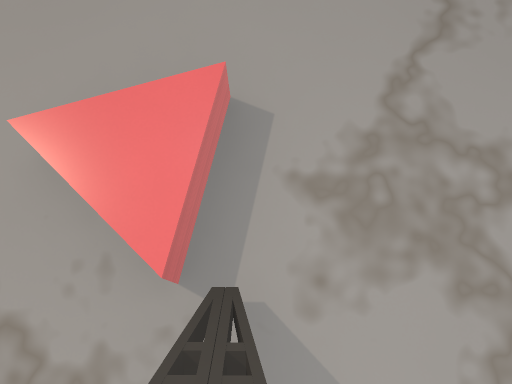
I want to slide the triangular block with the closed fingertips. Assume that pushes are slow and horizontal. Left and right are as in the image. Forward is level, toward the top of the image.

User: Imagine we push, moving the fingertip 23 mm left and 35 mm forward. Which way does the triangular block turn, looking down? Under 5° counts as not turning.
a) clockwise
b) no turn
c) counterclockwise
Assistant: a

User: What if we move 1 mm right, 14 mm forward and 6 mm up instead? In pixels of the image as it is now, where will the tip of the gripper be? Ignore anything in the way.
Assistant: (226, 241)

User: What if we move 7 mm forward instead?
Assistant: (226, 268)
